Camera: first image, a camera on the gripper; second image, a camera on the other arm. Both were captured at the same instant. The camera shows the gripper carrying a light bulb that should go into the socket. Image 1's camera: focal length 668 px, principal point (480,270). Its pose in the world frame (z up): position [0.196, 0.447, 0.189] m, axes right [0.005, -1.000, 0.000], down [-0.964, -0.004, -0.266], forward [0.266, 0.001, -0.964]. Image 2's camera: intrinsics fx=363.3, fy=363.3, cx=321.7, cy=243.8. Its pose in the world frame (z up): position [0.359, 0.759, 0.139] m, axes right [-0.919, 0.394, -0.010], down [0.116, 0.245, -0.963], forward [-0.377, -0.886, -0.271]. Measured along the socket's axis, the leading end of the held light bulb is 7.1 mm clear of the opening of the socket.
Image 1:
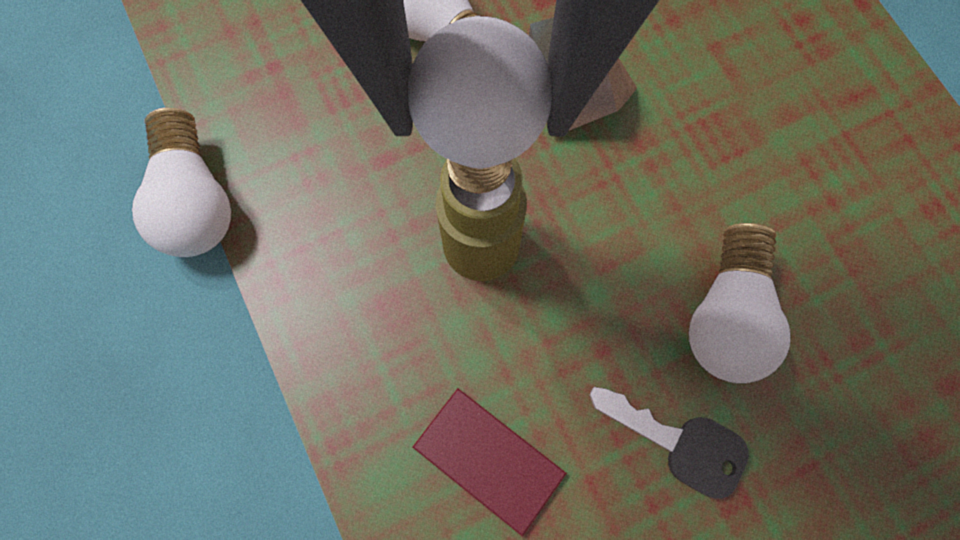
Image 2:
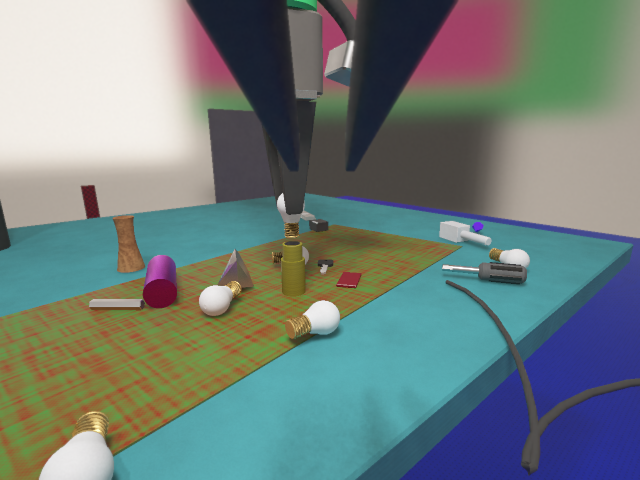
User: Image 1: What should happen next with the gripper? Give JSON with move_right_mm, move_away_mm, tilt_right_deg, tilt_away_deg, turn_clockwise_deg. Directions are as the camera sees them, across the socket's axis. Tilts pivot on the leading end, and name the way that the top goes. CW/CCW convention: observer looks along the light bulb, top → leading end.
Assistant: {"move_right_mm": 0.3, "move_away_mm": -0.2, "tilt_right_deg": 0, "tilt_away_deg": 0, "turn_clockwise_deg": 0}
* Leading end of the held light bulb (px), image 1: (479,165)
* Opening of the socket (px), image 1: (481,179)
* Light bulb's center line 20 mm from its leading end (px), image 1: (479,120)
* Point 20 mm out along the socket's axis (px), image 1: (481,139)
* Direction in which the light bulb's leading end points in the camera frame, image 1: [0.00, 0.26, 0.96]
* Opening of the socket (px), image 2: (292,243)
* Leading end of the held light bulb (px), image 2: (291,236)
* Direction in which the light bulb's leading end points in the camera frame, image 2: [0.01, 0.96, 0.27]
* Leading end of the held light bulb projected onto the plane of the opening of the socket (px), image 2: (292,243)
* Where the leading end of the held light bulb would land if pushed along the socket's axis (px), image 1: (479,178)
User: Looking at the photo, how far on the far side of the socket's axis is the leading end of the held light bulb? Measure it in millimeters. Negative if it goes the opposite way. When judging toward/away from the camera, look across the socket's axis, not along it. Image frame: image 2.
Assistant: -0.4
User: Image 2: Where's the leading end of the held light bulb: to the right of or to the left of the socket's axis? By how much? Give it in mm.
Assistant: Left, 0.1 mm
